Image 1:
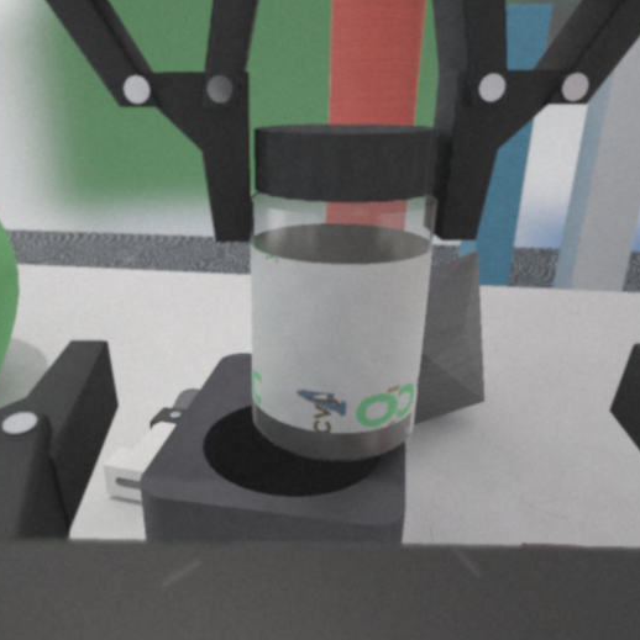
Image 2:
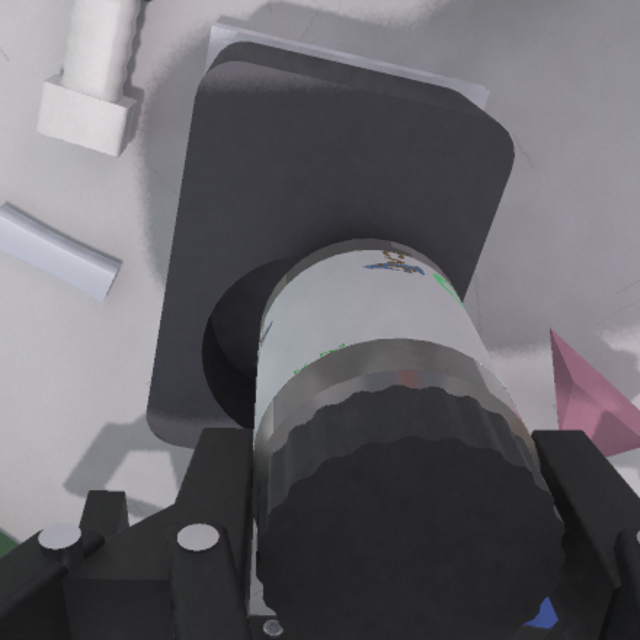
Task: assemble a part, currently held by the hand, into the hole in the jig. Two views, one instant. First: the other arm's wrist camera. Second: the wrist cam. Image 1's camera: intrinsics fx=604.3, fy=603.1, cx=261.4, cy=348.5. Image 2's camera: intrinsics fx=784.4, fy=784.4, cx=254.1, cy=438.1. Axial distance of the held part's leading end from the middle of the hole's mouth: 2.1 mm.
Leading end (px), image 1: [331, 421]
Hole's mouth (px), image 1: [291, 442]
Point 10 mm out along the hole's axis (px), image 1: [292, 405]
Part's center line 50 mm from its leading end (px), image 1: [341, 219]
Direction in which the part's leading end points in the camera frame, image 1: [0.01, 0.92, 0.39]
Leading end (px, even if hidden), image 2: [359, 333]
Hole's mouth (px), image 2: [306, 357]
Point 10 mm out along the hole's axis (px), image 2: [308, 380]
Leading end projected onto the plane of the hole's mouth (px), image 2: [358, 329]
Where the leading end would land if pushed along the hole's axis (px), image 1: [331, 428]
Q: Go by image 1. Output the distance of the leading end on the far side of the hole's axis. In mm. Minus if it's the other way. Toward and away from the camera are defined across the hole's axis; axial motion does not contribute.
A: 7.1
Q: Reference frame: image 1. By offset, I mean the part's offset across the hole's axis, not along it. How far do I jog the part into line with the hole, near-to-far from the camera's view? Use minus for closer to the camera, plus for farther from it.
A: -7.1 mm
